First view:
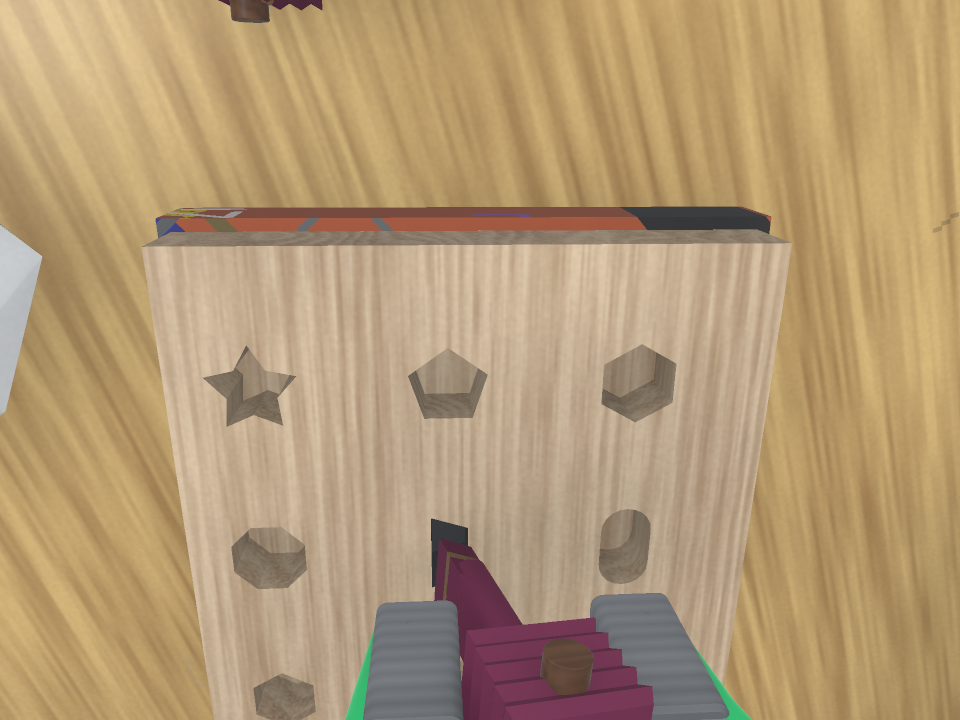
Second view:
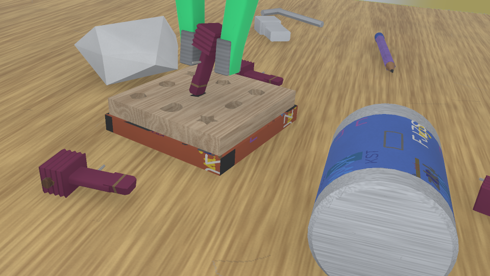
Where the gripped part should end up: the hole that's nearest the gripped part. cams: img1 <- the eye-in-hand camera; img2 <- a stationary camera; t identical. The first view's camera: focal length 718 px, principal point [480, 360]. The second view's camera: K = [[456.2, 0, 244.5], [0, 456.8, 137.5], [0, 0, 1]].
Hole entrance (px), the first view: [449, 552]
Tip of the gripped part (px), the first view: [449, 566]
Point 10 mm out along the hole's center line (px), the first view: [451, 597]
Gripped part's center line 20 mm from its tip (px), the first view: [493, 648]
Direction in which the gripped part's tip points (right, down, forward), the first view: [-0.30, -0.22, 0.93]
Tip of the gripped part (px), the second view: [197, 93]
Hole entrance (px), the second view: [198, 93]
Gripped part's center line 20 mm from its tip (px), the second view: [206, 64]
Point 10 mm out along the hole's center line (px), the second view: [199, 78]
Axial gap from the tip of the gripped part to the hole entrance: 1 mm
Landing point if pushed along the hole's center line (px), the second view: [197, 94]
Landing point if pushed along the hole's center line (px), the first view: [449, 562]
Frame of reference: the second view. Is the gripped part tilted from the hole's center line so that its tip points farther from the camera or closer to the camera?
Farther
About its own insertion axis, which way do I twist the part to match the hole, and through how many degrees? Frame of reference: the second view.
Counterclockwise, through 6 degrees.
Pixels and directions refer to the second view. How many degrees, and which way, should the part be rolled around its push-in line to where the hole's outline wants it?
6° counterclockwise.
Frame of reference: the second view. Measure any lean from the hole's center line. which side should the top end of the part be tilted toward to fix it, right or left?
left
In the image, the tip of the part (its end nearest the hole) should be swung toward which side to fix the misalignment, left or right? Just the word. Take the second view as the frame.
right
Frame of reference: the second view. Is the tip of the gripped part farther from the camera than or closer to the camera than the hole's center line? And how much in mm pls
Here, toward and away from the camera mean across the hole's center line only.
1 mm closer
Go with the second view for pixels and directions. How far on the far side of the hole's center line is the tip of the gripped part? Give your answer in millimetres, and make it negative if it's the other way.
-1
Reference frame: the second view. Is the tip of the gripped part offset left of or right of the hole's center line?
Left
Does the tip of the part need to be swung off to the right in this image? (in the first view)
Yes.
